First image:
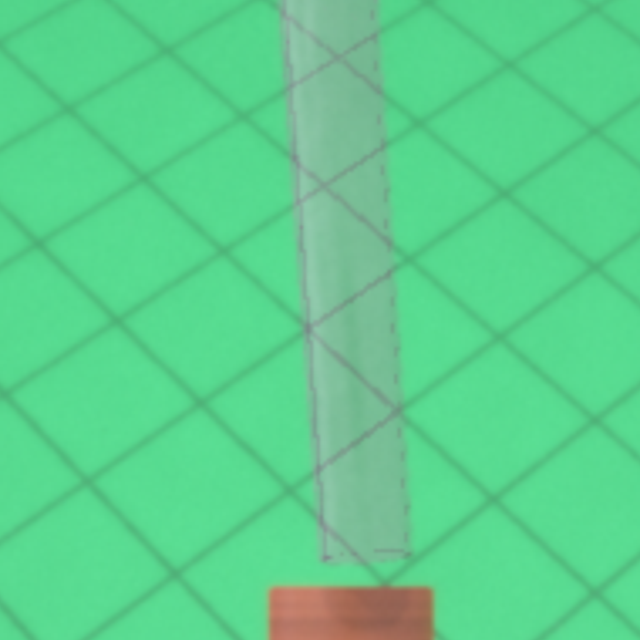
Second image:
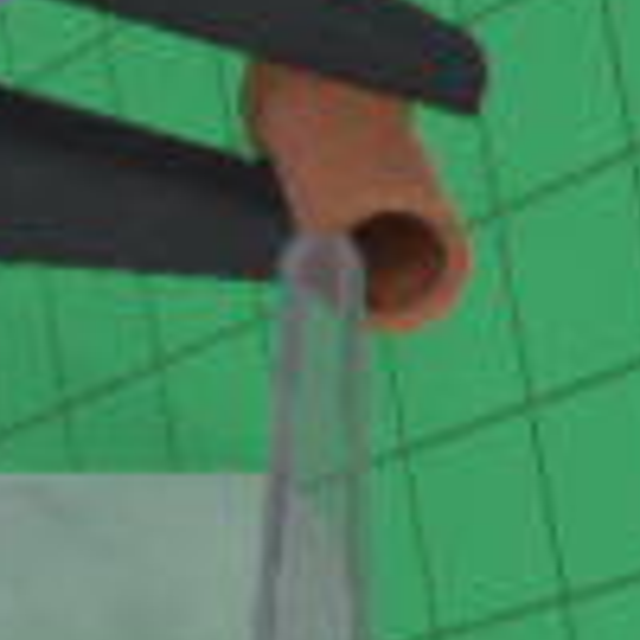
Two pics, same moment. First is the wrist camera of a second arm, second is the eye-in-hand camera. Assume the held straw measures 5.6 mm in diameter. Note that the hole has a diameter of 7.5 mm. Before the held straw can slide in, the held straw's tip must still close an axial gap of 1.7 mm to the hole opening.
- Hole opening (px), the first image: (351, 587)
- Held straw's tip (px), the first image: (366, 557)
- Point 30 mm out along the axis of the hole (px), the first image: (350, 100)
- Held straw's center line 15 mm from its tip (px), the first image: (348, 296)
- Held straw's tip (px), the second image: (321, 272)
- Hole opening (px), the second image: (391, 263)
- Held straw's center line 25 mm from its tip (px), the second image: (318, 394)
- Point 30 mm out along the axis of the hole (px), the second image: (471, 460)
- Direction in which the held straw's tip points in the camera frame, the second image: [-0.04, -0.37, 0.93]
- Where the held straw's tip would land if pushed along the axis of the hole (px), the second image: (318, 262)
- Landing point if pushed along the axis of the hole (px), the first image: (366, 586)

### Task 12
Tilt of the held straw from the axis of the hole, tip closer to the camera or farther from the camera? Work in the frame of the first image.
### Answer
Farther

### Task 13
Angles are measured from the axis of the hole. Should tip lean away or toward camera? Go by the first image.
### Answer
toward

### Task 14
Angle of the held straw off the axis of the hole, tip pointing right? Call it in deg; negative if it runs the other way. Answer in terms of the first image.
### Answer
+4

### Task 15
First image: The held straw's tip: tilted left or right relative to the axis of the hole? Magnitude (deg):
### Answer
4° right

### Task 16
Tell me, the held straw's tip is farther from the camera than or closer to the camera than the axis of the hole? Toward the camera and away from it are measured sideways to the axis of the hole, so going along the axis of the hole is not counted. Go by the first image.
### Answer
Closer
